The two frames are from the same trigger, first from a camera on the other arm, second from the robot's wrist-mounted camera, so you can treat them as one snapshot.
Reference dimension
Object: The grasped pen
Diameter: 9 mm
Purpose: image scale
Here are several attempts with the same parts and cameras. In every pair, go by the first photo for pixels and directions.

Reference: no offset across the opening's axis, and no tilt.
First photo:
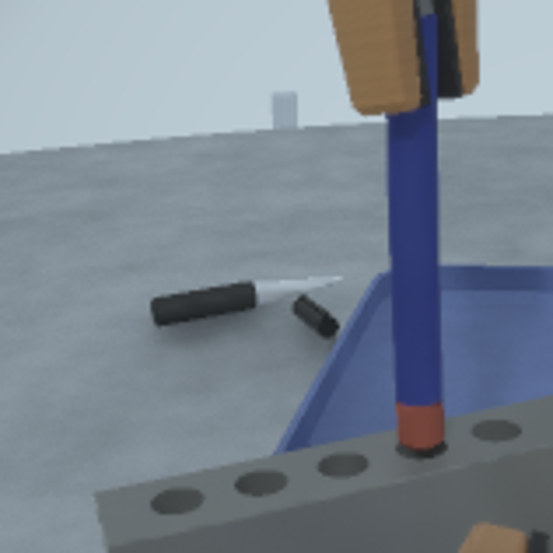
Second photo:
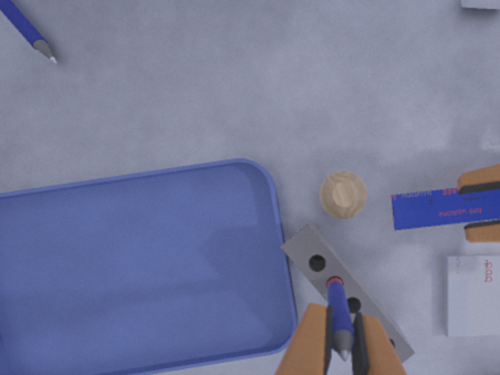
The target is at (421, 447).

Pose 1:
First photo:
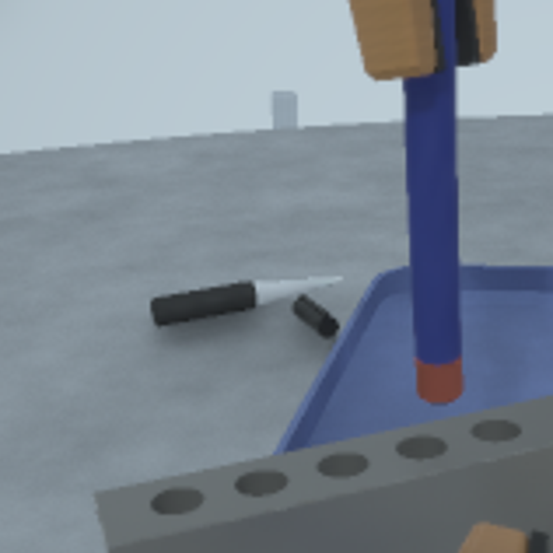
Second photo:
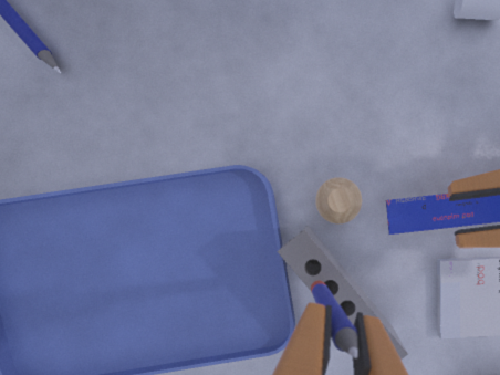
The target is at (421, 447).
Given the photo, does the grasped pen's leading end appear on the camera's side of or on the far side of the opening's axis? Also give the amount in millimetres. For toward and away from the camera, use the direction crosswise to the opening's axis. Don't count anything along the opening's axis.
Far side, 6.0 mm
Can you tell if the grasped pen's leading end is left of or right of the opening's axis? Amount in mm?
Right, 4.1 mm
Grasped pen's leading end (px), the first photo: (440, 395)
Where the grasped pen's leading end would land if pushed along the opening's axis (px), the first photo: (441, 432)

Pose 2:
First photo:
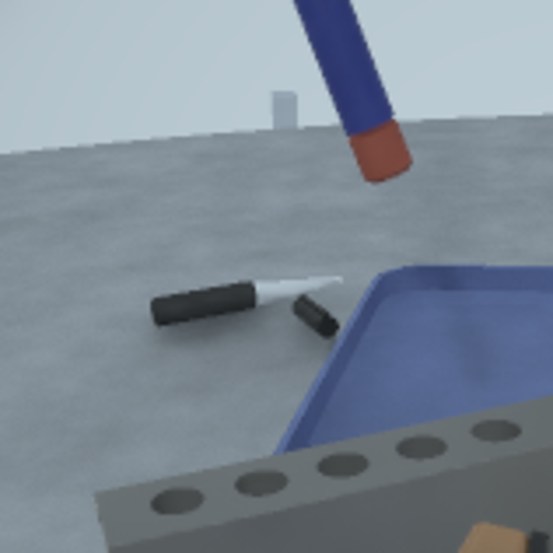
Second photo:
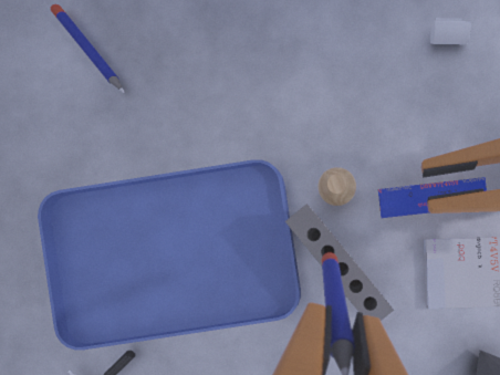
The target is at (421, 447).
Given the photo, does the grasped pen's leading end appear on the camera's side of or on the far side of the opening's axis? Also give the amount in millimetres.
Camera's side, 2.3 mm
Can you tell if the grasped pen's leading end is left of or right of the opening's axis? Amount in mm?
Left, 3.9 mm
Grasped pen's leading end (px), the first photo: (390, 175)
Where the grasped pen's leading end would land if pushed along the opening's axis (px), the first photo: (401, 453)

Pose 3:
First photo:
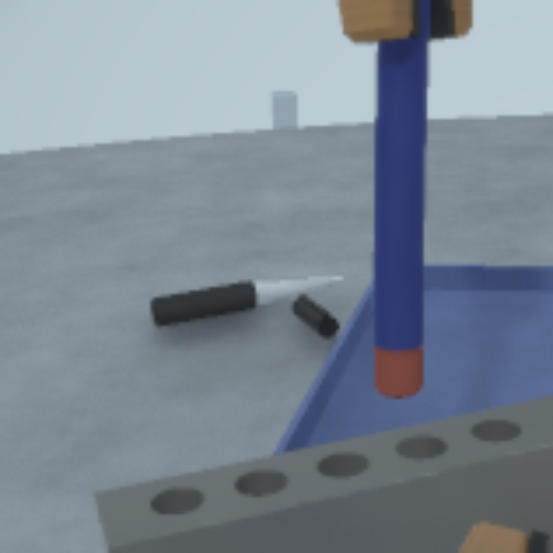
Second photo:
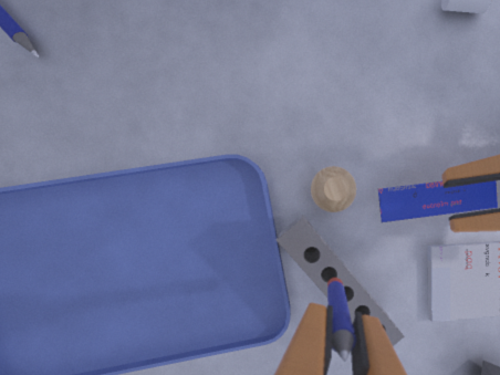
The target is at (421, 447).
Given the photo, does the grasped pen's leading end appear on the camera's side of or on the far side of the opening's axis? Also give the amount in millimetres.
Camera's side, 1.2 mm
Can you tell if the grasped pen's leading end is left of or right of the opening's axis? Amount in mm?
Left, 3.9 mm
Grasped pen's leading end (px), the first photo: (398, 391)
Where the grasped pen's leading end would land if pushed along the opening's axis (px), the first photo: (401, 451)

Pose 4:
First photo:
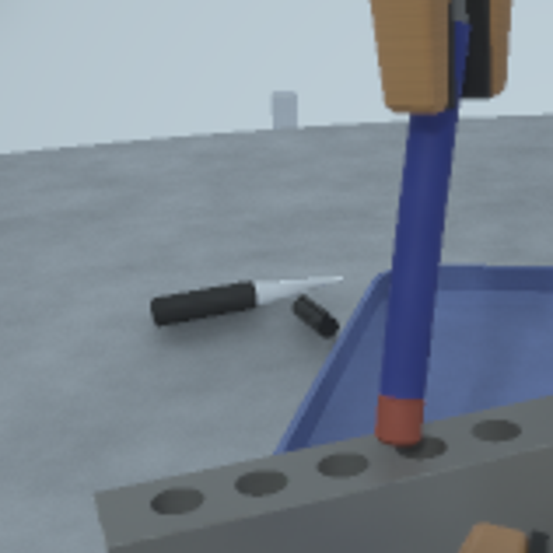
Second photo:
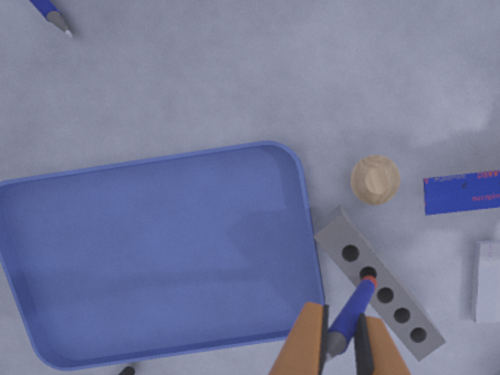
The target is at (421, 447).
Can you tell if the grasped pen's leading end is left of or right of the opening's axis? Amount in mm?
Left, 4.6 mm
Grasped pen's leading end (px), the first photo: (397, 441)
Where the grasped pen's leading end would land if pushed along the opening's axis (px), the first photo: (397, 446)

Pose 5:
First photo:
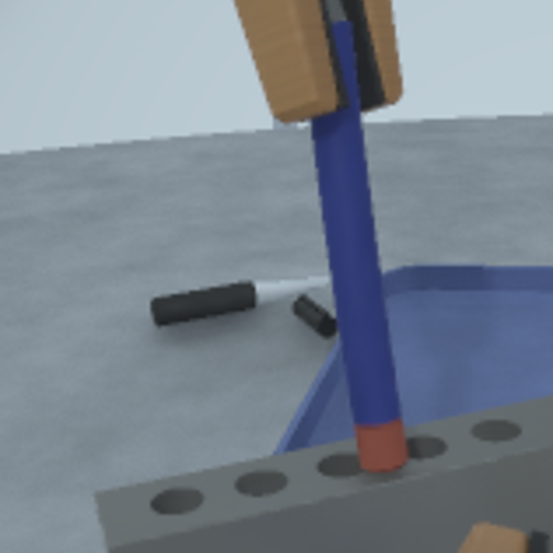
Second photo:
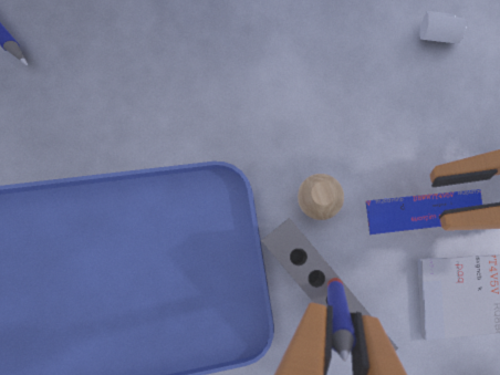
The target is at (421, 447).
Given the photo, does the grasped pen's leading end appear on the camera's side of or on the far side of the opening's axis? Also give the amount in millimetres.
Camera's side, 8.6 mm
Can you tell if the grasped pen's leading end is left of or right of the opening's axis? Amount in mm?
Left, 7.0 mm
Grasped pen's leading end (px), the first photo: (385, 466)
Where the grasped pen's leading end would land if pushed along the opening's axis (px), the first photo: (385, 470)
